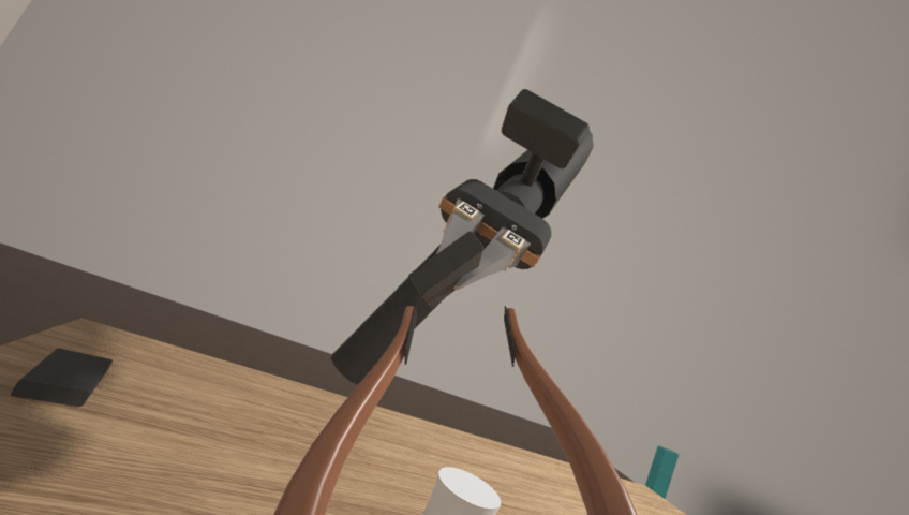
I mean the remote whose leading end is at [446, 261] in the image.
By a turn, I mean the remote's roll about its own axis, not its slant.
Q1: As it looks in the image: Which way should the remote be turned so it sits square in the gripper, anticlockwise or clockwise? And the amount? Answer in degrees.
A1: anticlockwise, 20°
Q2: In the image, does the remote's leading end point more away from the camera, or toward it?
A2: toward
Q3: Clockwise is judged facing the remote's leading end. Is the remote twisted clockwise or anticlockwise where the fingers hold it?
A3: clockwise
